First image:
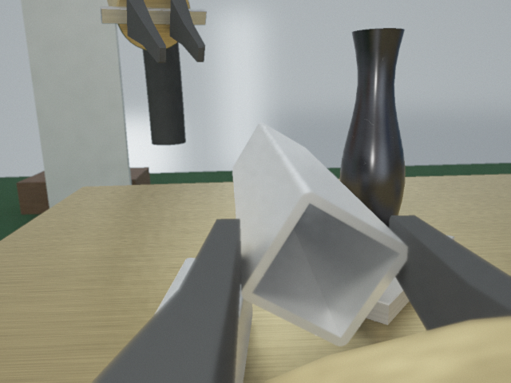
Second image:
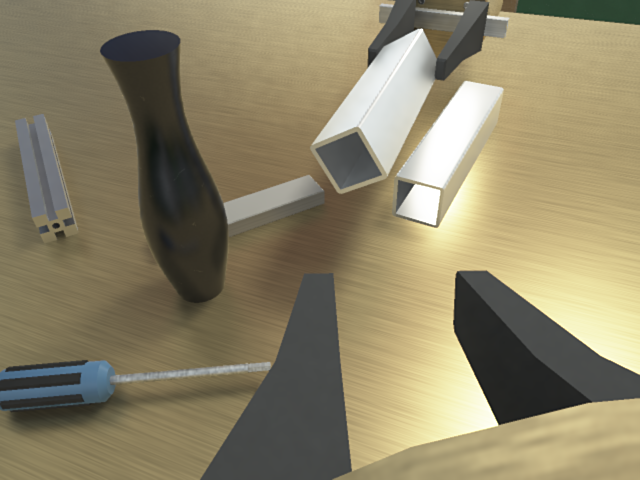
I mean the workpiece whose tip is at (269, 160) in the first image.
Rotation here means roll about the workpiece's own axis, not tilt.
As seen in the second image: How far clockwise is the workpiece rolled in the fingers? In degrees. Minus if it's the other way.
-31.8
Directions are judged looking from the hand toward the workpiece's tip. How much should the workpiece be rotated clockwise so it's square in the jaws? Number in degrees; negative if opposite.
-31.8
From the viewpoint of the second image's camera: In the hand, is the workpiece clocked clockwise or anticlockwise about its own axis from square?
anticlockwise
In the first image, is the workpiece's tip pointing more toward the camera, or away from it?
away
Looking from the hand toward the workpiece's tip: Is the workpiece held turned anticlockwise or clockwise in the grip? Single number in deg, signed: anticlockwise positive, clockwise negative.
-31.8
